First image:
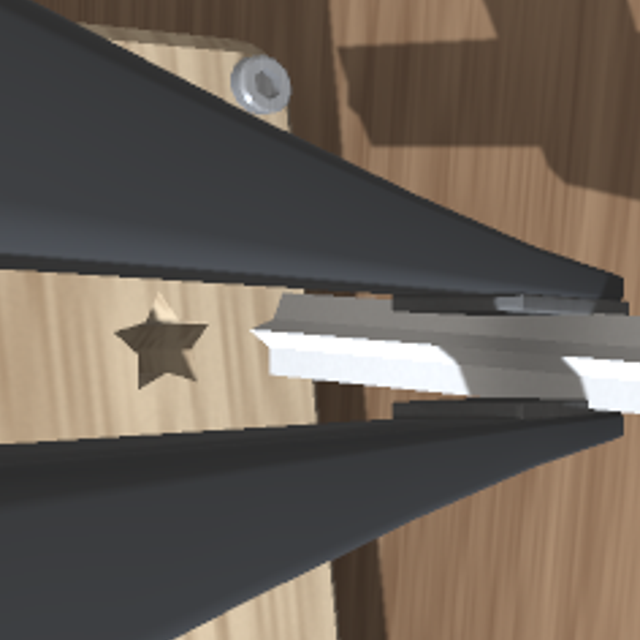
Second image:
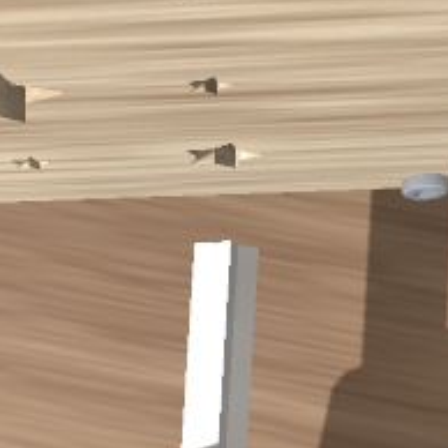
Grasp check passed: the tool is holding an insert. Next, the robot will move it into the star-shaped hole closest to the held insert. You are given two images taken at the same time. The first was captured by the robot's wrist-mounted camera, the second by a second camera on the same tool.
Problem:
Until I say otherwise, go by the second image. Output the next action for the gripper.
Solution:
Swing the insert's tail end 4° right, pivoting on its leading end. Roll it 5° clockwise, as seen from its tail end. Shift the insert 1 mm left and 7 mm towards the camera. Then slide it straight in.

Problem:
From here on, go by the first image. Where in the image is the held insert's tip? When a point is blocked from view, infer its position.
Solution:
(288,335)

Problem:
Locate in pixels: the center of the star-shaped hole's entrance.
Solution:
(164,343)

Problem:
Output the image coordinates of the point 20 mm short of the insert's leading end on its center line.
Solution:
(414,346)

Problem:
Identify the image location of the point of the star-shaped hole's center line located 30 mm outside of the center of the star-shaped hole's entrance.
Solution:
(348,341)

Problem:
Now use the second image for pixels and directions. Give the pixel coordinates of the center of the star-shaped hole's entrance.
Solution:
(220,156)

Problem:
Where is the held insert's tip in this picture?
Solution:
(225,247)

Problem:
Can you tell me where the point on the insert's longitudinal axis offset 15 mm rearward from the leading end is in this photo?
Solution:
(218,351)

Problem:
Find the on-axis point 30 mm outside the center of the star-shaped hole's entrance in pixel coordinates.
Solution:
(222,373)

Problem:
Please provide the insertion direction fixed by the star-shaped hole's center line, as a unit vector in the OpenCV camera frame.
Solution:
[-0.01, -1.00, 0.05]

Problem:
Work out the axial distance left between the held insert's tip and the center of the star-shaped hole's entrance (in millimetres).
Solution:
11

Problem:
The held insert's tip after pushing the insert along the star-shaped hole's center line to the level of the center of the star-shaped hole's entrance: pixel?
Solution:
(224,172)

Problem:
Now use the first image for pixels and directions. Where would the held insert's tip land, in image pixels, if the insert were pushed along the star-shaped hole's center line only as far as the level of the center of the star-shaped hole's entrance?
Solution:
(226,336)

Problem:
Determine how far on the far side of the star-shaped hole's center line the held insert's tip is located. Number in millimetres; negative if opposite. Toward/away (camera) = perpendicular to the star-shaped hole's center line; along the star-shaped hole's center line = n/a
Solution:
7

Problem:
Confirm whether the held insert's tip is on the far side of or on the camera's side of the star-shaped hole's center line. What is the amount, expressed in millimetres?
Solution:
7 mm to the far side
